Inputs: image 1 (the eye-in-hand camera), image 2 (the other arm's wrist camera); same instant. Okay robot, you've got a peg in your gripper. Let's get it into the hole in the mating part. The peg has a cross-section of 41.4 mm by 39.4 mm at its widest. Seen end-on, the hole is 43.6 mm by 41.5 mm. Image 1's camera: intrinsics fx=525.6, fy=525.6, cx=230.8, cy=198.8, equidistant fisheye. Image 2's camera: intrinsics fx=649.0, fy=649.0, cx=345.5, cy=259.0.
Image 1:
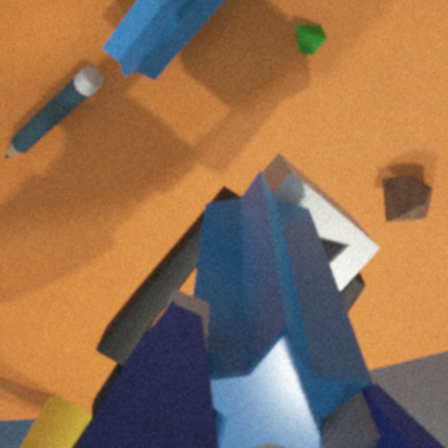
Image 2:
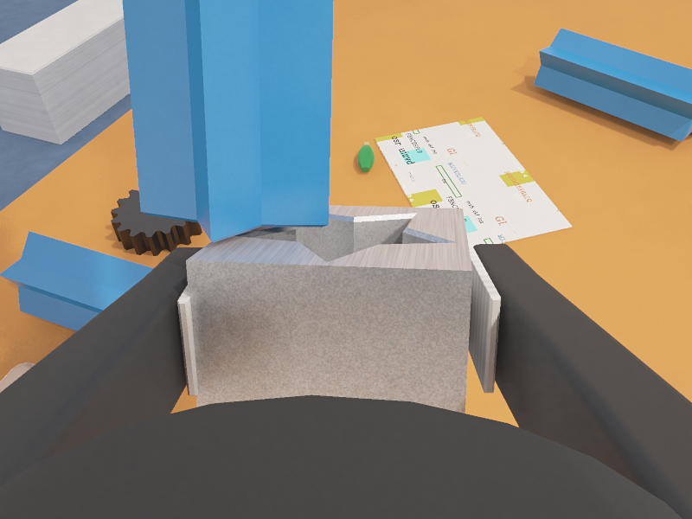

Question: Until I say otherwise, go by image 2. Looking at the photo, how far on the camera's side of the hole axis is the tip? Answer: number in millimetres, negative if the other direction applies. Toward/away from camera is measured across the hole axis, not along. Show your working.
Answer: Image 2: tip at [241, 212], hole at [346, 230]
Image 1: tip at [256, 220], hole at [294, 258]
Let g be the gap along the axis, d the offset away from image 2's camera, and s the offset to the right in image 2
s ≈ -22.8 mm
In image 2 it looks 4.0 mm out along the axis: 0.97 g + 0.23 d + 0.02 s = 4.0
In image 1 it looks -9.2 mm across the axis (right is positive): 0.74 d + 0.67 s = -9.2
Solving: g = 2.6 mm, d = 8.2 mm
Final answer: -8.2
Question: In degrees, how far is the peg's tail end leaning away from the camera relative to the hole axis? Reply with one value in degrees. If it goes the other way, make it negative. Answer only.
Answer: -5
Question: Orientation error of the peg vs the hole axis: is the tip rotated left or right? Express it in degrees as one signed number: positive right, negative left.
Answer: -2
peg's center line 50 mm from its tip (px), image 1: [262, 279]
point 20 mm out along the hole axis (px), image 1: [301, 277]
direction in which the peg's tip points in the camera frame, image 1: [0.00, -0.33, 0.94]
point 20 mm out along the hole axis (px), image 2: [345, 136]
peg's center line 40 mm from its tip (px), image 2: [236, 23]
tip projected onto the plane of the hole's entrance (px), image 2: [242, 224]
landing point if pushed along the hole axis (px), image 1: [256, 219]
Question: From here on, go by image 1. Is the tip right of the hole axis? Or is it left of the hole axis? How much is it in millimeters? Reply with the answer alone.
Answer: left, 10.6 mm
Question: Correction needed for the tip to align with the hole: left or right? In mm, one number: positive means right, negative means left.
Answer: 10.6
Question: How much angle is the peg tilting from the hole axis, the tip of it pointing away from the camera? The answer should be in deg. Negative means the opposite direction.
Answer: -5
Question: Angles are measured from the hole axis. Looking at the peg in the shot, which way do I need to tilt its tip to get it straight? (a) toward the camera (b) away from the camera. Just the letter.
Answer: b
